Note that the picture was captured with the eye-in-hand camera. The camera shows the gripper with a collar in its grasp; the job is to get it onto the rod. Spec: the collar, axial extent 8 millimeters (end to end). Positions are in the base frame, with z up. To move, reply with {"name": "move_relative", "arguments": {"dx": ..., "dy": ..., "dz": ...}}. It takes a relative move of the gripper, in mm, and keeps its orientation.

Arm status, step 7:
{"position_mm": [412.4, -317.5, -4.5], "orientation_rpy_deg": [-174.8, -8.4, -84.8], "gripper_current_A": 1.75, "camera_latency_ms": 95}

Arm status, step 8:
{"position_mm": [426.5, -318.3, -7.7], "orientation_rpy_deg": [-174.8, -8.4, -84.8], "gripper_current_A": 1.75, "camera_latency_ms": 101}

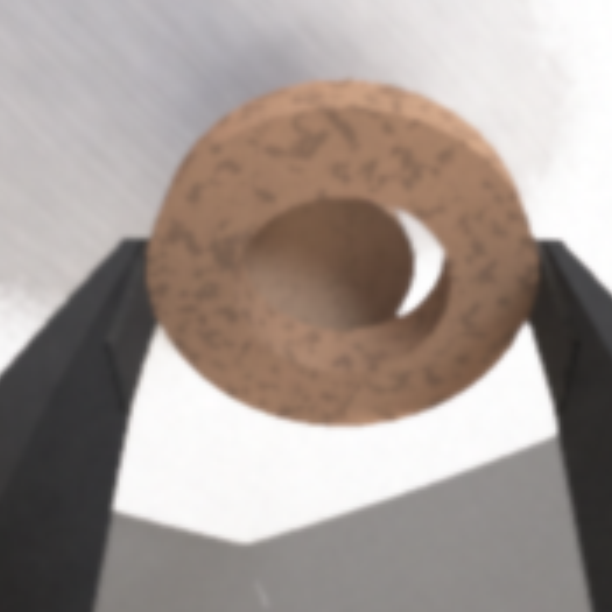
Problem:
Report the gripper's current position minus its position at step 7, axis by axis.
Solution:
[14.1, -0.8, -3.2]
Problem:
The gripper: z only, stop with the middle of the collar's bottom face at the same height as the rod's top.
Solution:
{"name": "move_relative", "arguments": {"dx": 0.0, "dy": 0.0, "dz": -4.1}}
